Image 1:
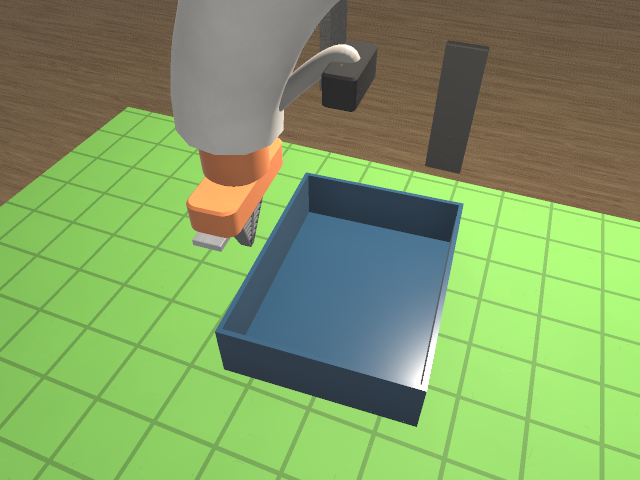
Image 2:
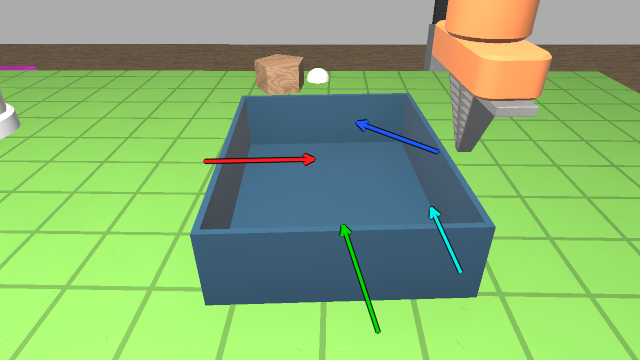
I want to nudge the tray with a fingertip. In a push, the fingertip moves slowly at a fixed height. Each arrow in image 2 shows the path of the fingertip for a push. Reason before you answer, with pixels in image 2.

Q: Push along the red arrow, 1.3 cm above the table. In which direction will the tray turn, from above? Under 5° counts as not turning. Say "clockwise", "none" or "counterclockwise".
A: Center of mass: (332, 183)
Path: (205, 161) to (313, 159)
Looking along the push, its line passes 4.8 cm left of the center of mass.
Pushing on the left turns it clockwise.
Answer: clockwise
